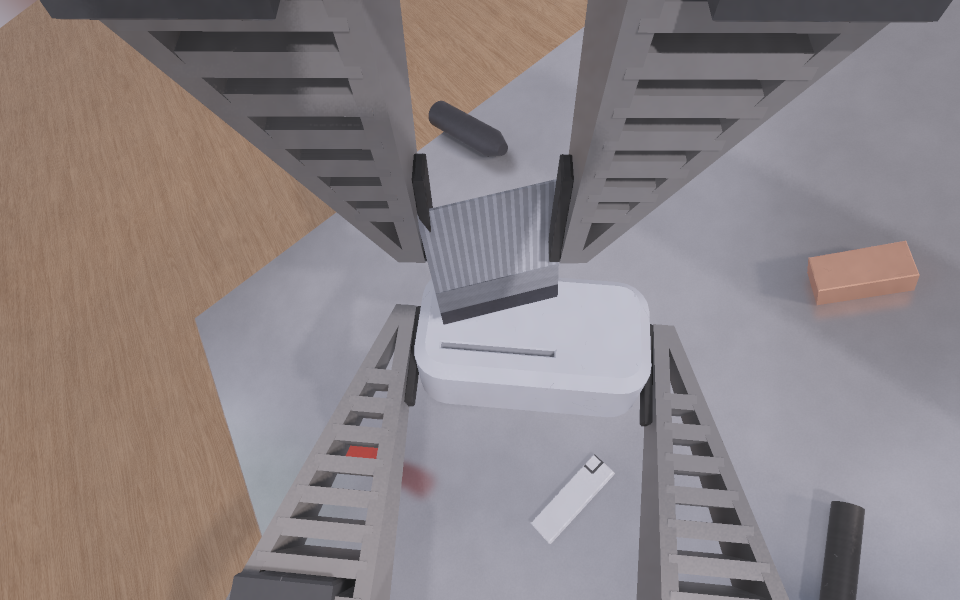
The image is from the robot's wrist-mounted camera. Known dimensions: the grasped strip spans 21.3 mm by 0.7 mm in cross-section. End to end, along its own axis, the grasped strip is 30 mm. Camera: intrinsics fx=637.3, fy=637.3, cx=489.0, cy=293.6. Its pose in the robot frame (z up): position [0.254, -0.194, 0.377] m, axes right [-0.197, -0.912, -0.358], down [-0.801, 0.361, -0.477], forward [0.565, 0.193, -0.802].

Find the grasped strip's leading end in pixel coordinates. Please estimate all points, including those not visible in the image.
[500, 309]
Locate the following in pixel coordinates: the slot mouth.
[497, 348]
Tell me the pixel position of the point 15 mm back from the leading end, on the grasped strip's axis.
[495, 259]
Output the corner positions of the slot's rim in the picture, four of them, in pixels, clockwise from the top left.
[441, 341], [554, 350], [554, 356], [440, 347]
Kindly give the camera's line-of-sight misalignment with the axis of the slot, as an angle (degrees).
24°
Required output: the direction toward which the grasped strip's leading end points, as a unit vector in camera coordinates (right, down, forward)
[0.07, 0.55, 0.83]
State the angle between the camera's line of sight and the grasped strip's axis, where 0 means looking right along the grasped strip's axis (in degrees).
32°
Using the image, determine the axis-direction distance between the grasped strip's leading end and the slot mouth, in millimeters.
9.9 mm
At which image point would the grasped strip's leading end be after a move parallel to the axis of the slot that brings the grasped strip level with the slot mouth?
[499, 332]
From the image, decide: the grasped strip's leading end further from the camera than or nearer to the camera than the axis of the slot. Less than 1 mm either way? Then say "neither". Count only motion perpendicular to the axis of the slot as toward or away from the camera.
Further
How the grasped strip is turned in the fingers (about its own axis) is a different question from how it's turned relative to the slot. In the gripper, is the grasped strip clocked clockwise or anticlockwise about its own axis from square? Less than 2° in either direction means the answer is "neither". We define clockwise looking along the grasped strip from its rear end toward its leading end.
Anticlockwise
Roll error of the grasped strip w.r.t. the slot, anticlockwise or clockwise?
Anticlockwise
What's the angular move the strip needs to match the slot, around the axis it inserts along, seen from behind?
19 degrees clockwise
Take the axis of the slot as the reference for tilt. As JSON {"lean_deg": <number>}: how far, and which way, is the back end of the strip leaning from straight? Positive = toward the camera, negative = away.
{"lean_deg": -4}
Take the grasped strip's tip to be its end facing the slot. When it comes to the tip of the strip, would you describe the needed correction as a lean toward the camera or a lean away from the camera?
Away
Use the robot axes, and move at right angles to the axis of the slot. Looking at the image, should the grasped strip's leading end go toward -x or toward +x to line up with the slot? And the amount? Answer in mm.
-x, 3.2 mm
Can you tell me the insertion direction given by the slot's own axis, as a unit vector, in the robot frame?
[0.10, 0.34, -0.93]
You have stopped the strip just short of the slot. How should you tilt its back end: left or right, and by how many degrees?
Right, 4°
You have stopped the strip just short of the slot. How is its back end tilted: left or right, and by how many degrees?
Left, 4°
